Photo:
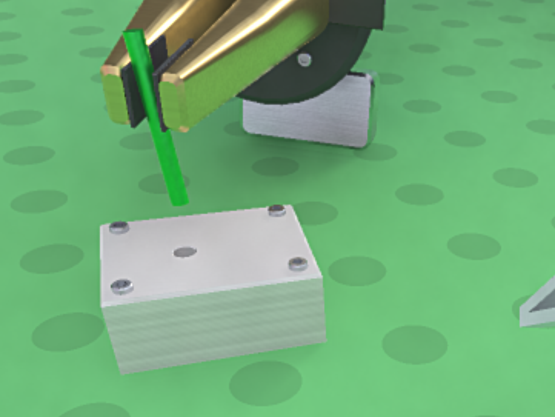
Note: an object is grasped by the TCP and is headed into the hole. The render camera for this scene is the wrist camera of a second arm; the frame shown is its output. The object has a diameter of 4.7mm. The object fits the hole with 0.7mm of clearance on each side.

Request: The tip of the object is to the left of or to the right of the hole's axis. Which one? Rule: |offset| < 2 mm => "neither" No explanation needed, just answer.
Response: neither

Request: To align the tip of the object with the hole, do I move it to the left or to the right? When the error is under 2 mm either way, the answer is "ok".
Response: ok

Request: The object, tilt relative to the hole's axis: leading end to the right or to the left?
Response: Right

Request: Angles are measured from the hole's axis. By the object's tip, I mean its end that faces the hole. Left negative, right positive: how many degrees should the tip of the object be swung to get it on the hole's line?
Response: -4°

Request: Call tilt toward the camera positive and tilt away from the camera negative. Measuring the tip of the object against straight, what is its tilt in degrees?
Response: +5°

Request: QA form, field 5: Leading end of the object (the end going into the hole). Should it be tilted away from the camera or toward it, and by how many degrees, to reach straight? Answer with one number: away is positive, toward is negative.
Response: 5°

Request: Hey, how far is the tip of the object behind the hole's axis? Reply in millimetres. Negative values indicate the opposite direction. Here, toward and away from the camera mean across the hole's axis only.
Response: 0
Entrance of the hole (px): (184, 251)
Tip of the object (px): (180, 202)
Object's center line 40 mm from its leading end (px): (135, 39)
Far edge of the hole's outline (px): (183, 245)
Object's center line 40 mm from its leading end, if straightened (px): (149, 41)
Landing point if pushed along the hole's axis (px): (189, 250)
